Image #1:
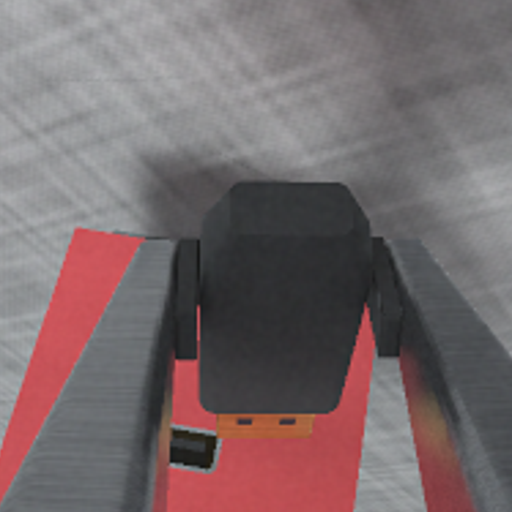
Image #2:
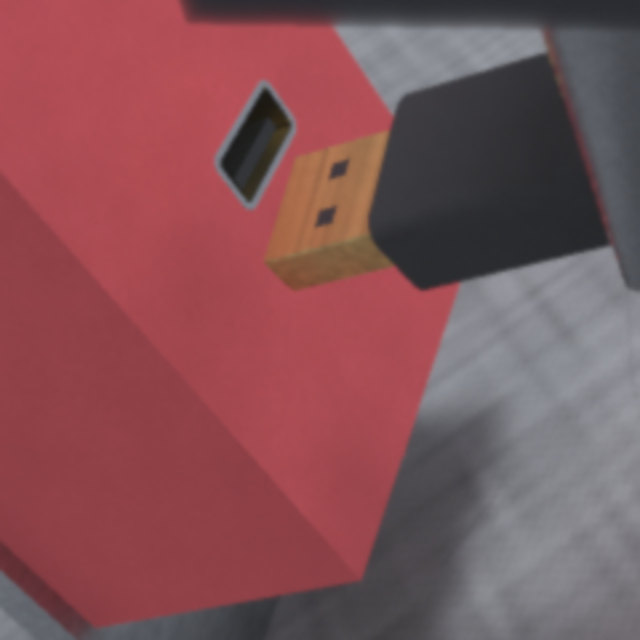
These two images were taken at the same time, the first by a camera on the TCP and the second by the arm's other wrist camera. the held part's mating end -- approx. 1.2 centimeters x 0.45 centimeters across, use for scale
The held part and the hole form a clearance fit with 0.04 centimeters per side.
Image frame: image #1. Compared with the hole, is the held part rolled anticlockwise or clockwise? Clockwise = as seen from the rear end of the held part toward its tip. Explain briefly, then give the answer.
Across its tip, its midline runs from (216, 423) to (309, 423)
Matched to the hole, that would run from (217, 416) to (309, 431)
So it's rolled about 10° anticlockwise
So: anticlockwise
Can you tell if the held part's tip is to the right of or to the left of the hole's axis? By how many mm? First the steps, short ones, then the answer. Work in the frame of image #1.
Tip at (263, 424), hole at (168, 444)
Gap along the axis ≈ 7.7 mm
Pushed straight in, it lands at (260, 447)
Its miss has a component of 92.3 px to the right
Scale that way ≈ 7.42 px/mm
Offset = 92.3 / 7.42 = 12.4 mm
So: 12.4 mm right
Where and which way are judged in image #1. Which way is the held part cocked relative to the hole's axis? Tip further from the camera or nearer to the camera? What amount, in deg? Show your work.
If it were straight, the held part would be seen about 25° from end-on
It's seen about 25° from end-on
Its rear end leans 25 - 25 = 0°
So: 0°
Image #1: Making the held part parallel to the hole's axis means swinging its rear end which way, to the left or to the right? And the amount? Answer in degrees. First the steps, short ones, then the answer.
Tip at (263, 424)
30 mm back along its center line: (279, 304)
If it were straight, that would be at (274, 305)
The difference has a component of 4.8 px to the right
At about 9.57 px/mm, that's 4.8 / 9.57 = 0.5 mm
Its rear end leans asin(0.5 / 30) = 1° that way, so its tip points to the left
So: 1° left
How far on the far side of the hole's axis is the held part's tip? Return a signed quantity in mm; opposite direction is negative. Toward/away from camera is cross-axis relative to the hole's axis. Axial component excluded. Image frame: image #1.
-0.3
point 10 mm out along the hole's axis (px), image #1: (165, 414)
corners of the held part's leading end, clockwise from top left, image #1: (216, 408), (308, 408), (310, 439), (216, 439)
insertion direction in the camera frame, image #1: [-0.01, 0.72, 0.70]
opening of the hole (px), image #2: (257, 143)
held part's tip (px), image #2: (293, 223)
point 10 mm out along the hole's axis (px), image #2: (344, 115)
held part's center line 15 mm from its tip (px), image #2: (440, 183)
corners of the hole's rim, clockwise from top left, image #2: (264, 84), (293, 124), (249, 206), (217, 164)
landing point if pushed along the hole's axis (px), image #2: (222, 244)
